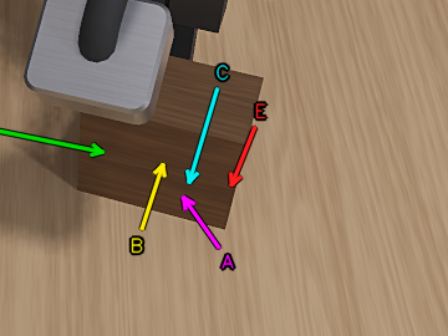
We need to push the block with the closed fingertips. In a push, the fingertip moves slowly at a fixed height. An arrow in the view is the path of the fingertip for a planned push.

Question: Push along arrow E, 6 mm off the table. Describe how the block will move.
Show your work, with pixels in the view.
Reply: The push goes from (254, 127) to (231, 184).
In the view, it goes mostly down.
The center of mass is at (166, 136). Projected to the push's height, it's at (161, 170).
The push's line passes right of the center of mass.
Pushing down, right of the center of mass, turns it clockwise.
Answer: It slides, and turns clockwise by about 25° (seen from above).
